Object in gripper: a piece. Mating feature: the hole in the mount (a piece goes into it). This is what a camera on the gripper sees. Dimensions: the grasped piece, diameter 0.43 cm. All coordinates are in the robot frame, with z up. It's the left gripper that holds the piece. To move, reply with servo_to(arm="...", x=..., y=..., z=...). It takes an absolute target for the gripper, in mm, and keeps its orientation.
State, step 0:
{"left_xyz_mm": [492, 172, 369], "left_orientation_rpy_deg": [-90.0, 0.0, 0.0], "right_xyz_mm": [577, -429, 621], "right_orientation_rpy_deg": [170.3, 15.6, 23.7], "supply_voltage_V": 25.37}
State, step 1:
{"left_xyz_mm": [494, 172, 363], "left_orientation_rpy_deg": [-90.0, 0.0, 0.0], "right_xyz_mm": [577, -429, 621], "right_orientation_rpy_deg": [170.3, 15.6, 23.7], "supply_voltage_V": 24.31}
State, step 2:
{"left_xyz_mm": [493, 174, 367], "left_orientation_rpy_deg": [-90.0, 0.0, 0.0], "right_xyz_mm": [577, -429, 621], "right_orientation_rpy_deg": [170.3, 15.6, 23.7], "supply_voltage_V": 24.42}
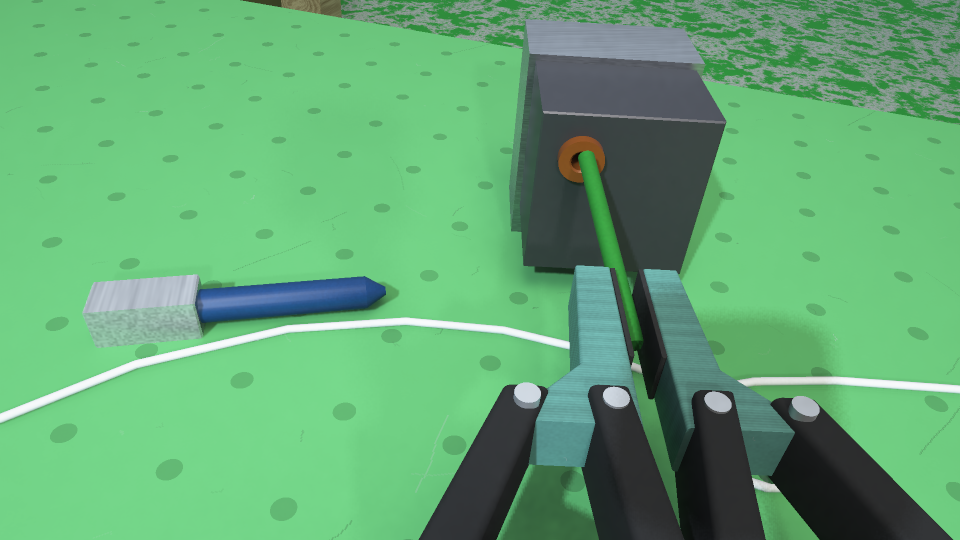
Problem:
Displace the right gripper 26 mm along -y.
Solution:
servo_to(arm="right", x=577, y=-455, z=621)

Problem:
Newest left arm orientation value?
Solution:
[-90.0, 0.0, 0.0]
